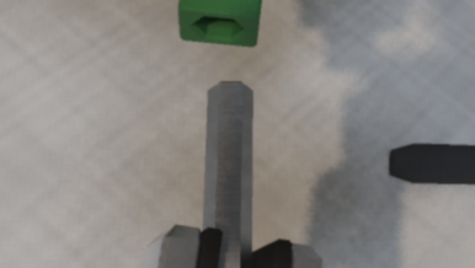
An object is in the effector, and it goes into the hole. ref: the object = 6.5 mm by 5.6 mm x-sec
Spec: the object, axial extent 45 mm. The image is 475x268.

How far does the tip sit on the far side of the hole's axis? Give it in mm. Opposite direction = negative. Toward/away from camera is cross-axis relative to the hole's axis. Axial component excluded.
2.8

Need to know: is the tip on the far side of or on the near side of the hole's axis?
Far side

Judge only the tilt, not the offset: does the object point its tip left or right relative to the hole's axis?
Left

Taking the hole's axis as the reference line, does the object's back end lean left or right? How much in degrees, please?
Right, 5°

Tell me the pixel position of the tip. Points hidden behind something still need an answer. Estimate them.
(230,88)

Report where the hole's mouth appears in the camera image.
(218,29)

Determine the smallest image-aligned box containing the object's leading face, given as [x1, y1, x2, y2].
[209, 80, 252, 95]

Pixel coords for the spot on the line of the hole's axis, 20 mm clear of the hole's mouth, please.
(200,157)

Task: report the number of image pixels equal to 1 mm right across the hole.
7.0

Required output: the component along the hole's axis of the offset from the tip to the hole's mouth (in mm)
8.0 mm

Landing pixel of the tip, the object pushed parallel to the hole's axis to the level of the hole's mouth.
(236,40)
